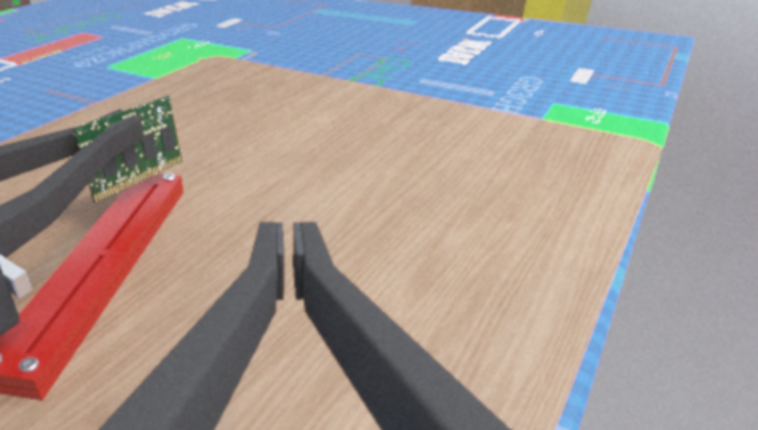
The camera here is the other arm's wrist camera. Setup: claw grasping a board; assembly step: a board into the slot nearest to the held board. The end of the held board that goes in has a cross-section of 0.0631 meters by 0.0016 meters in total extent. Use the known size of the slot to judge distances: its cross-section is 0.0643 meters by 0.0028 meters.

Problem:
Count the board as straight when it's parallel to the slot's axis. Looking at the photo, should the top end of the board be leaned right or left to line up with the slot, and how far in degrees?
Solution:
Right, 2.8°

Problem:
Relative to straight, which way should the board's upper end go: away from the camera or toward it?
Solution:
Its upper end should go toward the camera.

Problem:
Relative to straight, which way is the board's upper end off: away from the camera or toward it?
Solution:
Its upper end is off away from the camera.

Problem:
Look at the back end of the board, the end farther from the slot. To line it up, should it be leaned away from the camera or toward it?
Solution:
Toward it

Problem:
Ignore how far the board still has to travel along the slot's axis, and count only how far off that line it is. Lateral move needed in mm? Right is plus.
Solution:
-7 mm

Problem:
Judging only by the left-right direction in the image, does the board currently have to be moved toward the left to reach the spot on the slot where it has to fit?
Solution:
Yes

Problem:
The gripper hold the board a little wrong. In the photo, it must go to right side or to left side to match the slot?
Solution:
Left side

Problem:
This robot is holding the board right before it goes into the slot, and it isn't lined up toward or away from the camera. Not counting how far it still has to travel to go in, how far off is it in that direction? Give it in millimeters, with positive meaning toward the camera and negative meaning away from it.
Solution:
-16 mm

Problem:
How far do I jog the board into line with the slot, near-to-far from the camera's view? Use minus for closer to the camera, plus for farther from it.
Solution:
-16 mm
